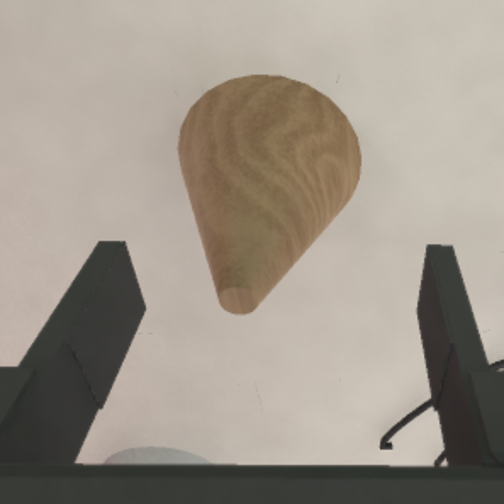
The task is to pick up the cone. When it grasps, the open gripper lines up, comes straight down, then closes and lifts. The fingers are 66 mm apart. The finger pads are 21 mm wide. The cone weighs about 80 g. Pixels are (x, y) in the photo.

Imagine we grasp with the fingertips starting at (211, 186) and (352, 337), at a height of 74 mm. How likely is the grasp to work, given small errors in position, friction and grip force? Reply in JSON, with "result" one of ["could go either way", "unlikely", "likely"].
{"result": "unlikely"}
